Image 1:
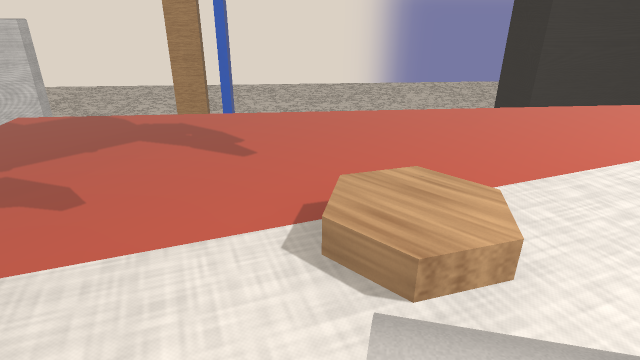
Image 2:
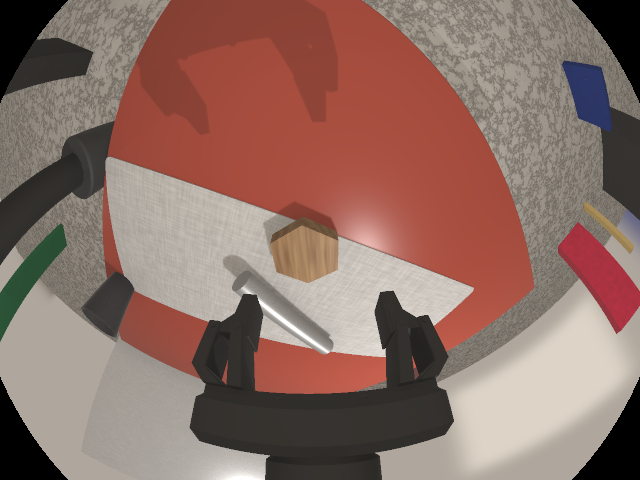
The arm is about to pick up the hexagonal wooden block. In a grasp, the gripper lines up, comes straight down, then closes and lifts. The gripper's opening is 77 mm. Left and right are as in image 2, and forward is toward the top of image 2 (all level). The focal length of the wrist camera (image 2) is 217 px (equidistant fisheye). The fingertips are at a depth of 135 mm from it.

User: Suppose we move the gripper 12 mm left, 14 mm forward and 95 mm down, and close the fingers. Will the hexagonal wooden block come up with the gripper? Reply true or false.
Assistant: false

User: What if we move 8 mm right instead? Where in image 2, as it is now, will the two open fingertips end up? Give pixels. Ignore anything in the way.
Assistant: (272, 305) and (388, 301)

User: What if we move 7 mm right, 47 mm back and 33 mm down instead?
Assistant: (283, 307) and (367, 305)

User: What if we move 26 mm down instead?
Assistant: (266, 276) and (369, 274)

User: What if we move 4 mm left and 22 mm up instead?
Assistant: (248, 333) and (377, 331)
